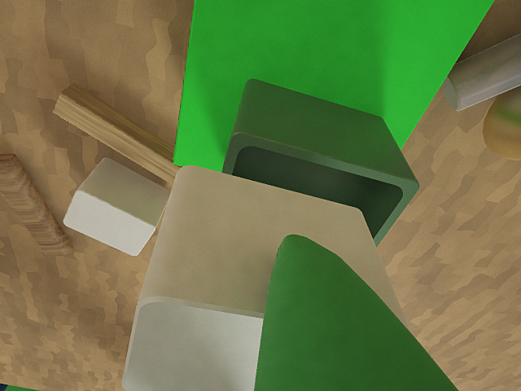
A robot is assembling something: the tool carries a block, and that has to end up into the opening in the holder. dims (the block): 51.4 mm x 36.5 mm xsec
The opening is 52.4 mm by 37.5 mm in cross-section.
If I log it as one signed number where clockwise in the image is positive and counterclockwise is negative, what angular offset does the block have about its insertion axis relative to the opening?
3°
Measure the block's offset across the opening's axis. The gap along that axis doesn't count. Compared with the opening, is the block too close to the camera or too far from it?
Too close
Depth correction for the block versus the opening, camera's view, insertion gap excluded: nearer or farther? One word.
farther
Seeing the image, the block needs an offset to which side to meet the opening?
The right
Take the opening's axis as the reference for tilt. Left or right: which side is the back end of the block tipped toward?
Right
